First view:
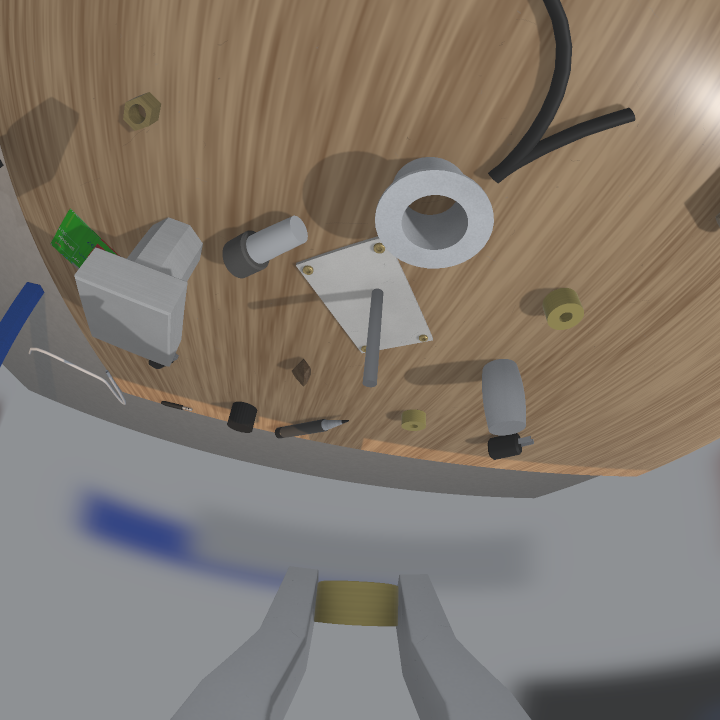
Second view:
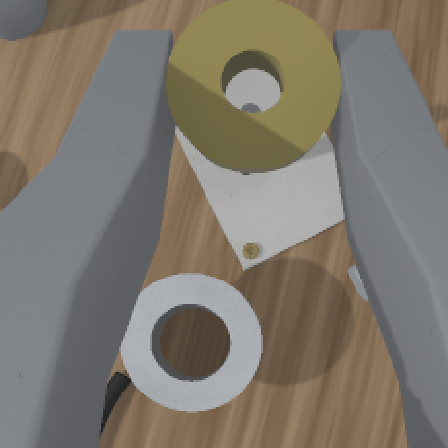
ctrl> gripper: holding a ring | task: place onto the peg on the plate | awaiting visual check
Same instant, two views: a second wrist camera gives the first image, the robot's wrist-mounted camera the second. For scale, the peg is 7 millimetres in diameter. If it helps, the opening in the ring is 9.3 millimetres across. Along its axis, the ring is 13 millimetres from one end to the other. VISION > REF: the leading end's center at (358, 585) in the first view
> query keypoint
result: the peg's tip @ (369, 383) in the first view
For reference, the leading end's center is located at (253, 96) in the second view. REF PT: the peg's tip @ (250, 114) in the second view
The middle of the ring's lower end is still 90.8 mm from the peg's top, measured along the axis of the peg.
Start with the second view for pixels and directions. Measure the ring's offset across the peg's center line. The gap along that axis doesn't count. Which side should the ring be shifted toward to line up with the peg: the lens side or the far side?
the far side

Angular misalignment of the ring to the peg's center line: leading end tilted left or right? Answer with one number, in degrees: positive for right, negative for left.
1

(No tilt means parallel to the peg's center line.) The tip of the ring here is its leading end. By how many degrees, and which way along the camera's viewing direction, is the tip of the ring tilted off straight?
12° away from the camera
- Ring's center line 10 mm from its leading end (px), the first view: (356, 615)
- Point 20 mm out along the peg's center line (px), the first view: (366, 421)
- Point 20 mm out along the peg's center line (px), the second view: (252, 89)
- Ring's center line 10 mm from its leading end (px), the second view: (253, 85)
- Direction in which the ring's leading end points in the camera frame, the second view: [0.00, 0.23, 0.97]
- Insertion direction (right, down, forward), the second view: [-0.03, 0.42, 0.91]
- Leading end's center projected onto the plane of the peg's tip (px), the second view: (243, 208)
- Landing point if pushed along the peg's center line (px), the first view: (378, 349)

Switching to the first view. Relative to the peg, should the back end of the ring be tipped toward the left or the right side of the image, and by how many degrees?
Toward the left side, 2 degrees

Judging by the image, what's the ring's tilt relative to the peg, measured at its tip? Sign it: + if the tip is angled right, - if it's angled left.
-2°
